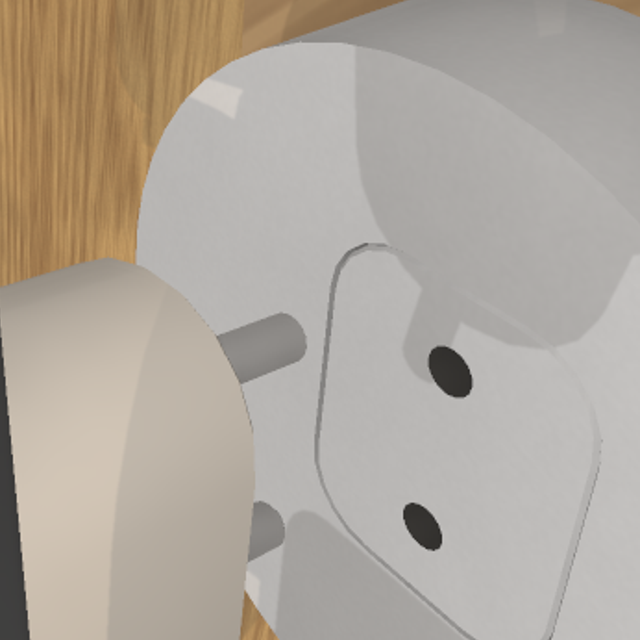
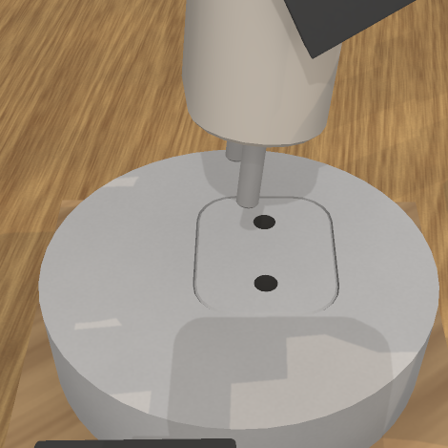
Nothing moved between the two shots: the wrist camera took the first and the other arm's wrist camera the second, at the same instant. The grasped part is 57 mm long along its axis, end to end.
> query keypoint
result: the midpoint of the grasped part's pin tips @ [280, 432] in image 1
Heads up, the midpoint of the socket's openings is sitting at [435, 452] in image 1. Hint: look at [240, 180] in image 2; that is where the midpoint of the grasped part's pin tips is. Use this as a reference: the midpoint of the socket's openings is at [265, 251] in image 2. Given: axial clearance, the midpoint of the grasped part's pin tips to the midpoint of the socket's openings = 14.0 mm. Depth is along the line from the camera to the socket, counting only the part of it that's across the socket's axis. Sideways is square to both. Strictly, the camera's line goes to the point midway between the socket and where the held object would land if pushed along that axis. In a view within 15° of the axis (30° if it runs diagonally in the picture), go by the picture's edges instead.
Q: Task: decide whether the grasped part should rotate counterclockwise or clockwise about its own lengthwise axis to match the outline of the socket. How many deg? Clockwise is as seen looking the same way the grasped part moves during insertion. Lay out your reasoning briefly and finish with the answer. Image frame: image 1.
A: Across its tip, its midline runs from [268, 541] to [293, 314]
Matched to the socket, that would run from [257, 533] to [305, 320]
So it's rolled about 7° counterclockwise
Final answer: clockwise, 7°
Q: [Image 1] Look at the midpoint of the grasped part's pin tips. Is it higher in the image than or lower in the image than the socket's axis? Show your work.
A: Tip at [280, 432], socket at [435, 452]
Gap along the axis ≈ 14.0 mm
Pushed straight in, it lands at [398, 374]
Its miss has a component of 86.3 px up in the image
Scale that way ≈ 11.4 px/mm
Offset = 86.3 / 11.4 = 7.6 mm
Final answer: higher
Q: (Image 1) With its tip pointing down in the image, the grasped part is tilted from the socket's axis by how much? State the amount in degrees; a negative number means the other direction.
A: 1
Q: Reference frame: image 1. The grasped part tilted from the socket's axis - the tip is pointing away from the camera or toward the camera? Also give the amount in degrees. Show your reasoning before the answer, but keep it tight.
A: If it were straight, the grasped part would be seen about 59° from end-on
It's seen about 48° from end-on
Its rear end leans 59 - 48 = 11° toward the camera, so its tip points away from the camera
Final answer: away, 11°
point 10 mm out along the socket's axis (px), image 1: [352, 496]
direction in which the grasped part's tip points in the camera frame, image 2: [-0.08, 0.75, 0.66]
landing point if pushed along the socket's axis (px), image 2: [239, 233]
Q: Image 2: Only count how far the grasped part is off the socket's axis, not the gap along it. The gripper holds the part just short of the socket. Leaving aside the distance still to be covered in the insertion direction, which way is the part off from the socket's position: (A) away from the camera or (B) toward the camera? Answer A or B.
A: A
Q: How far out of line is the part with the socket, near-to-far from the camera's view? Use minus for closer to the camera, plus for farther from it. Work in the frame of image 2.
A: +5.4 mm
